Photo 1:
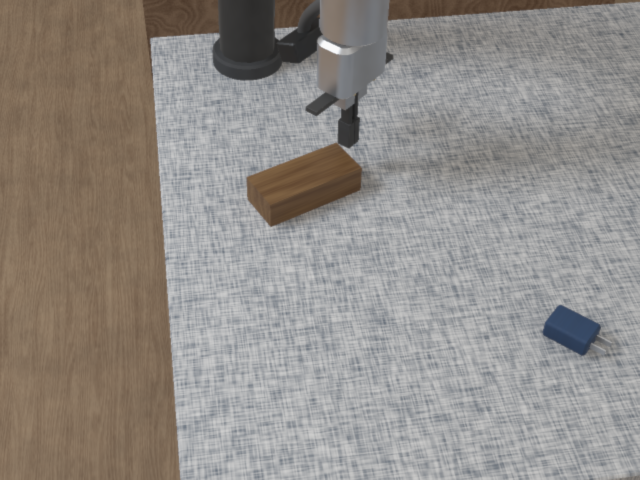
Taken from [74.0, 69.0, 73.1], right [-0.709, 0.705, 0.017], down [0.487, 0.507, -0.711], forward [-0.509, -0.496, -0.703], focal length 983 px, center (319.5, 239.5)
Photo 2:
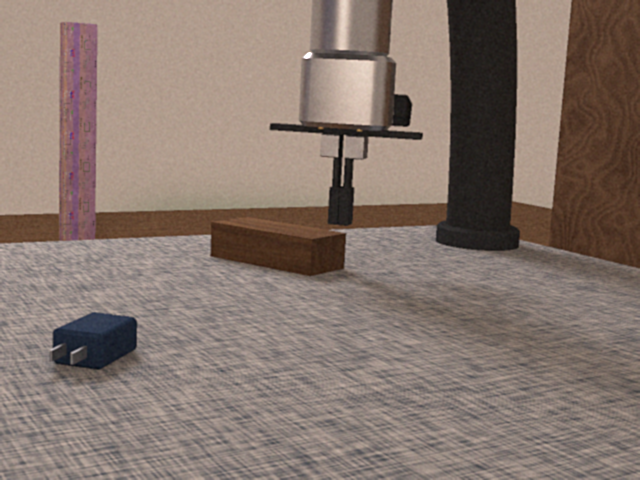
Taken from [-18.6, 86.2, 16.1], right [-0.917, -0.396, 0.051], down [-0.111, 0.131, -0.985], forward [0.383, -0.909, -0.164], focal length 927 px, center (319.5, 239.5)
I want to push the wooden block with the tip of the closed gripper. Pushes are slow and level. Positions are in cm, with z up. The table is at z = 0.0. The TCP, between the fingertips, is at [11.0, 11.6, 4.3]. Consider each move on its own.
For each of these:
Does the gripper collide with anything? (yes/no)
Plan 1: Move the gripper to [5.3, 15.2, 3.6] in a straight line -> no
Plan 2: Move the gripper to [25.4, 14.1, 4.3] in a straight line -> no
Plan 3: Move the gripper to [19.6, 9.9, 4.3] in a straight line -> no
